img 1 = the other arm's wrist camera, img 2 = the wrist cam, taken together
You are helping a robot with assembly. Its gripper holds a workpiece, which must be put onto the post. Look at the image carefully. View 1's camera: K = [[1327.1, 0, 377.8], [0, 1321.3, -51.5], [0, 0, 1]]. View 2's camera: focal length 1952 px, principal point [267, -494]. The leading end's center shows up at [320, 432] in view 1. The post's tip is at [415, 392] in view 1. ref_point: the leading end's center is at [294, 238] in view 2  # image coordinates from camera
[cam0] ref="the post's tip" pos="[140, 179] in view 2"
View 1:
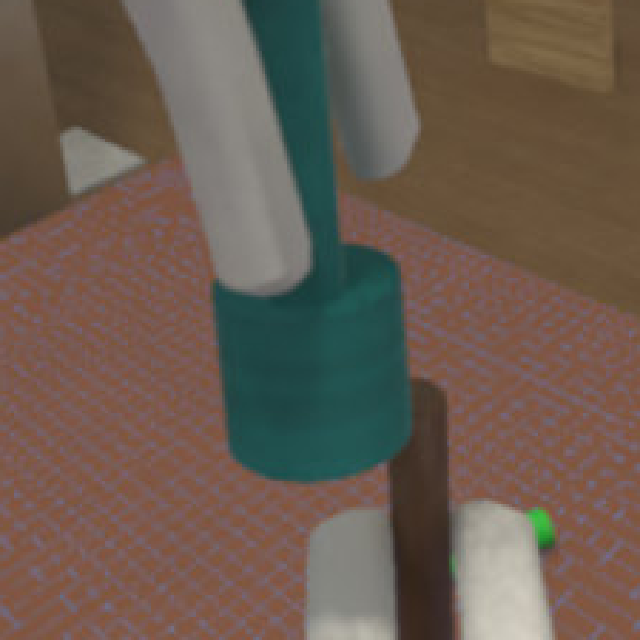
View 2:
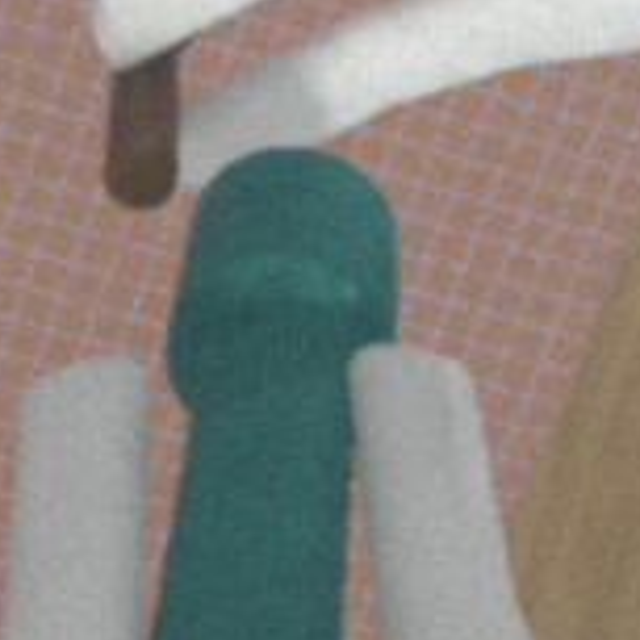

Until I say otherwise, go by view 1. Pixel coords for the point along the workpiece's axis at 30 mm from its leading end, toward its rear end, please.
[288, 82]
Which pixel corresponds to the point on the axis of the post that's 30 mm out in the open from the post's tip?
[402, 86]
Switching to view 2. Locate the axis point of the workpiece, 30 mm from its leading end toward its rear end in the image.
[257, 543]
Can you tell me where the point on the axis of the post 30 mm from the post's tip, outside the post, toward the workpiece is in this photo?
[127, 418]
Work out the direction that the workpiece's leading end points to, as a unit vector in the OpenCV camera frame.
[0.08, -0.22, 0.97]
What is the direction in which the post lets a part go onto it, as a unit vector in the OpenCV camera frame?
[-0.04, -0.12, 0.99]
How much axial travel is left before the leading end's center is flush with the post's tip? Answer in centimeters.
0.30 cm
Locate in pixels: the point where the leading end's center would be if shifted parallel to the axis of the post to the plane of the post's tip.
[292, 218]
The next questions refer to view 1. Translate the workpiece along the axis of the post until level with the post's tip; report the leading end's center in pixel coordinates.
[322, 462]
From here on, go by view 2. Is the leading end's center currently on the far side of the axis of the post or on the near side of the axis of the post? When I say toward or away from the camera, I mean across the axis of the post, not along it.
Far side
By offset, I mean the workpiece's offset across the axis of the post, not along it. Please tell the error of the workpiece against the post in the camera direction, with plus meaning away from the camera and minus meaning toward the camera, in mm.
+3.6 mm
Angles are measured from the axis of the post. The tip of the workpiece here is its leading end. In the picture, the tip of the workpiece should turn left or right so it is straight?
left
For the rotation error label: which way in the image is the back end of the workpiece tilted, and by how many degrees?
Left, 7°
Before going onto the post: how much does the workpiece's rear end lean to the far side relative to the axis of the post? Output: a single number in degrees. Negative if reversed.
5
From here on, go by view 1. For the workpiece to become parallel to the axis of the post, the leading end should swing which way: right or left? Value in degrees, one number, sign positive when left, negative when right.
1
